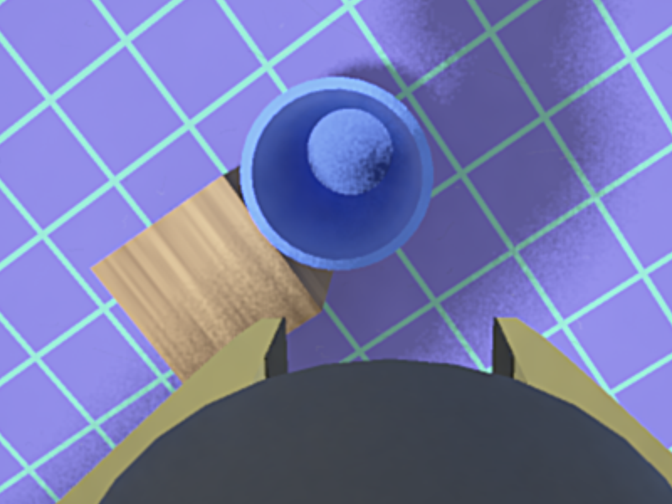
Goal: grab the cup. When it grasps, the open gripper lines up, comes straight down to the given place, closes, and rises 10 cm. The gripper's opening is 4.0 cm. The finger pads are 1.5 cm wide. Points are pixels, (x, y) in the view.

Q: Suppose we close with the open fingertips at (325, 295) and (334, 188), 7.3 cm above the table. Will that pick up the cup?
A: Yes
